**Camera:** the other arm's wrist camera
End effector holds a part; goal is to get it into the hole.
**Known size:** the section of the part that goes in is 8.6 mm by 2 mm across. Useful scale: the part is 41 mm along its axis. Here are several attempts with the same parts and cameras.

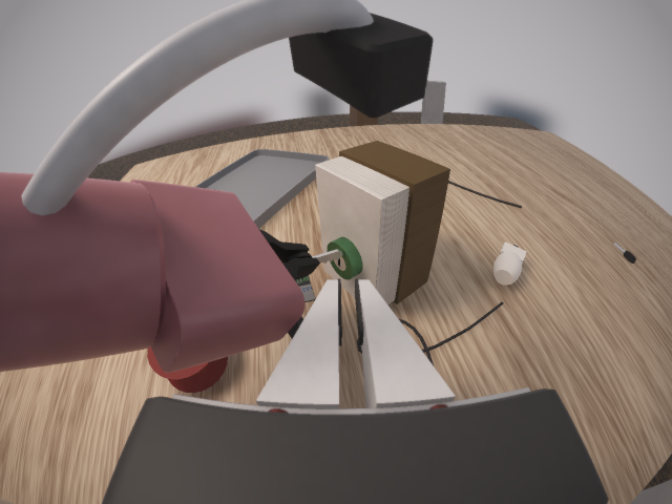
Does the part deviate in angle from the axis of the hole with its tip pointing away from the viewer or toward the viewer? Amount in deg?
Toward, 10 degrees

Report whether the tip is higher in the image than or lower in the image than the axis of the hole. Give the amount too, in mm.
Higher, 3.8 mm
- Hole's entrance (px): (339, 261)
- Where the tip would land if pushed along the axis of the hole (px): (342, 253)
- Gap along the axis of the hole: 0.4 mm

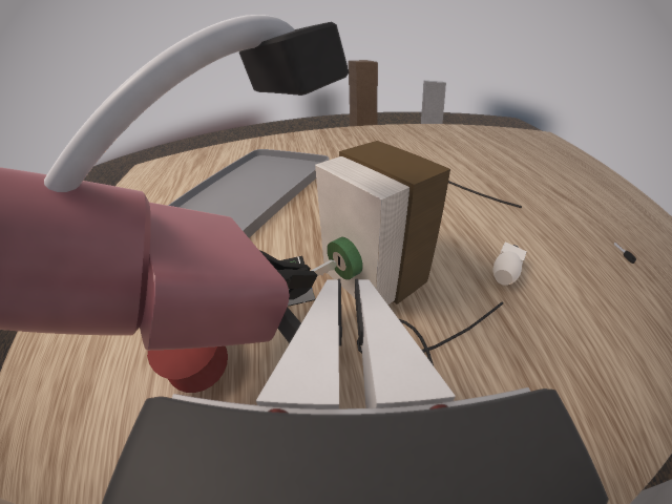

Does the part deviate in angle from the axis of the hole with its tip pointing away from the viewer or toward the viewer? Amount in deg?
0 degrees

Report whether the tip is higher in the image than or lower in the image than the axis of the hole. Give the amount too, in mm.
0.0 mm
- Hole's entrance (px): (339, 261)
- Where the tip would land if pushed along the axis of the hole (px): (339, 261)
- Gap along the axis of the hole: 3.1 mm
